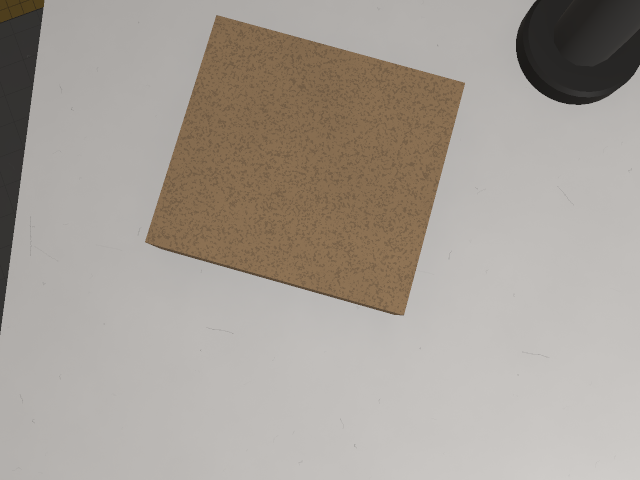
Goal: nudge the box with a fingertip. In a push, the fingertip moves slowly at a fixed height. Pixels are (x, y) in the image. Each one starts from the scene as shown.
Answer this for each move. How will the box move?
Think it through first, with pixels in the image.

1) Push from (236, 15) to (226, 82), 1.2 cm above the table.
Center of mass: (308, 168)
Looking along the push, its line passes 6.8 cm right of the center of mass.
Pushing on the right turns it counterclockwise.
Answer: It slides, and turns counterclockwise by about 15° (seen from above).

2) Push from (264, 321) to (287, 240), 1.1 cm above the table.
Center of mass: (308, 168)
Looking along the push, its line passes 0.1 cm left of the center of mass.
That leaves almost no lever to turn it.
Answer: It slides along with almost no turn.

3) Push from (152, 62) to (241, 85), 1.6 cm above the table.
Center of mass: (308, 168)
Looking along the push, its line passes 4.9 cm left of the center of mass.
Pushing on the left turns it clockwise.
Answer: It slides, and turns clockwise by about 10° (seen from above).

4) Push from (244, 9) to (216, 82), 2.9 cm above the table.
Center of mass: (308, 168)
Looking along the push, its line passes 8.2 cm right of the center of mass.
Pushing on the right turns it counterclockwise.
Answer: It slides, and turns counterclockwise by about 20° (seen from above).

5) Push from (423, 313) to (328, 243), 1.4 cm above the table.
Center of mass: (308, 168)
Looking along the push, its line passes 3.4 cm left of the center of mass.
Pushing on the left turns it clockwise.
Answer: It slides, and turns clockwise by about 15° (seen from above).
